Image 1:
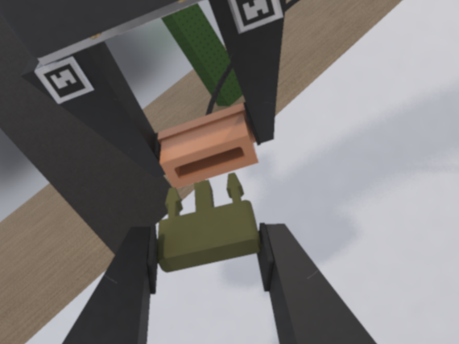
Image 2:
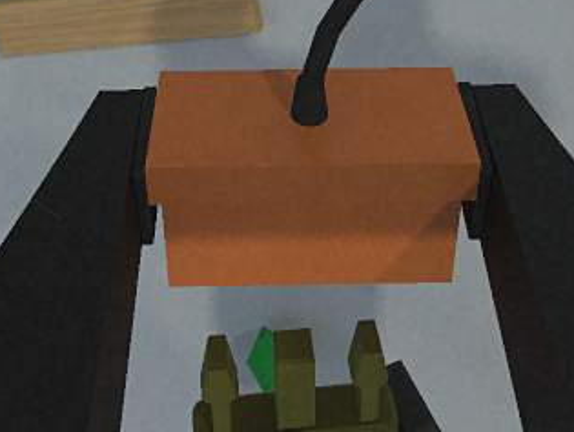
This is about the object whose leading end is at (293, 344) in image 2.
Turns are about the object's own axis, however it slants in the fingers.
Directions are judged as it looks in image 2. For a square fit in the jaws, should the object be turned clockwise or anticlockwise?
Anticlockwise
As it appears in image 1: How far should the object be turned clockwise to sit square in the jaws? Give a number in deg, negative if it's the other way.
16
